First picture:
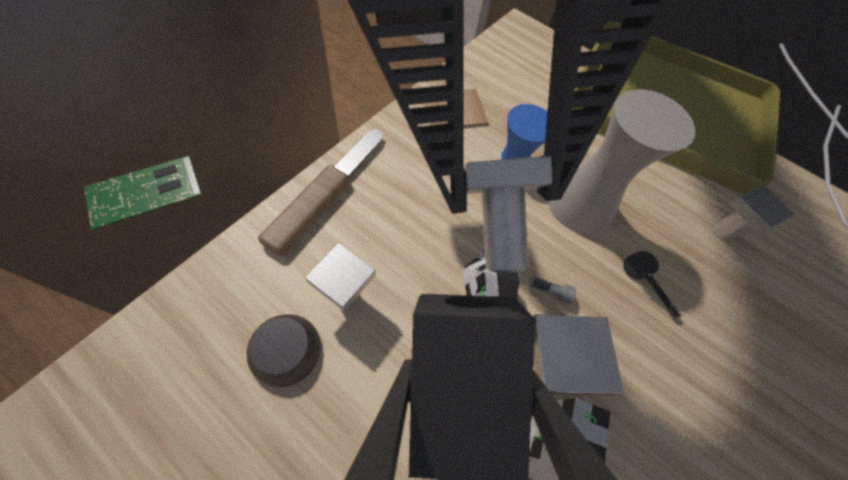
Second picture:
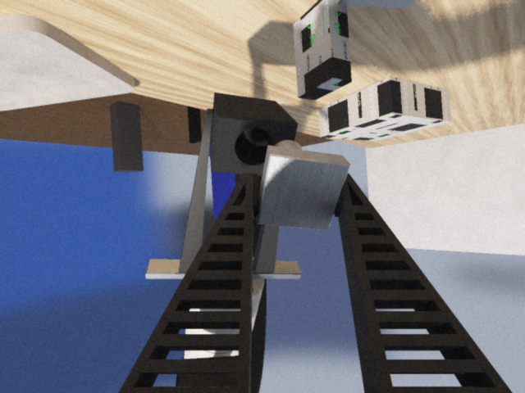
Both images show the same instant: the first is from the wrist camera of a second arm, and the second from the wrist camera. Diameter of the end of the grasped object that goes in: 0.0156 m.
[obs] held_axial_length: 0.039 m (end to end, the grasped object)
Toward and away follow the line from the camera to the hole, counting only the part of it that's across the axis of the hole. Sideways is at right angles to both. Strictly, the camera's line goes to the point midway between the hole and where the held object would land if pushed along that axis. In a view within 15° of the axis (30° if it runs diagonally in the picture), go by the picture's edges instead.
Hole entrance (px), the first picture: (470, 301)
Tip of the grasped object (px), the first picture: (507, 269)
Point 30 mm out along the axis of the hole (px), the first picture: (473, 220)
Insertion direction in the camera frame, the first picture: [-0.03, 1.00, 0.05]
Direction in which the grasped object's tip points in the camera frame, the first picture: [0.07, 1.00, 0.06]
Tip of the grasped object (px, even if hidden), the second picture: (286, 155)
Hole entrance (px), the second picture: (254, 147)
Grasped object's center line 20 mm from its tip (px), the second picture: (293, 173)
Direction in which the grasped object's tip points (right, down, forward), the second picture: [-0.07, -0.49, 0.87]
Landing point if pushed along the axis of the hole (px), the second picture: (280, 146)
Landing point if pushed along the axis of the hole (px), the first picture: (505, 302)
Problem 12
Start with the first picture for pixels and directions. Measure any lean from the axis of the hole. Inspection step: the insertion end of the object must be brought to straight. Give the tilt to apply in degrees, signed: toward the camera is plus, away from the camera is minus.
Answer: 2°
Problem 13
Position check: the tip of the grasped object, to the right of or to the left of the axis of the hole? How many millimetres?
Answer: Right, 12.9 mm
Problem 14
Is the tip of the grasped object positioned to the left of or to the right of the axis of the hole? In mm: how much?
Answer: Right, 12.9 mm
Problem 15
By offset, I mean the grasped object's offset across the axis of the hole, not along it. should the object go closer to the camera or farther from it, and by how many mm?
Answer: closer to the camera, 3.4 mm
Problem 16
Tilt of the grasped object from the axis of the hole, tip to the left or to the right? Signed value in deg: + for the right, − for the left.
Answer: 5
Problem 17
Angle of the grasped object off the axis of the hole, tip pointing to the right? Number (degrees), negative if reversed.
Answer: 5
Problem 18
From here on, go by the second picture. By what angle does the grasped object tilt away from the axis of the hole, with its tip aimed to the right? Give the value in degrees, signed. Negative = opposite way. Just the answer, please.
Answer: 5
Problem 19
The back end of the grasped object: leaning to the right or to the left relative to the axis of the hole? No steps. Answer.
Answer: Left
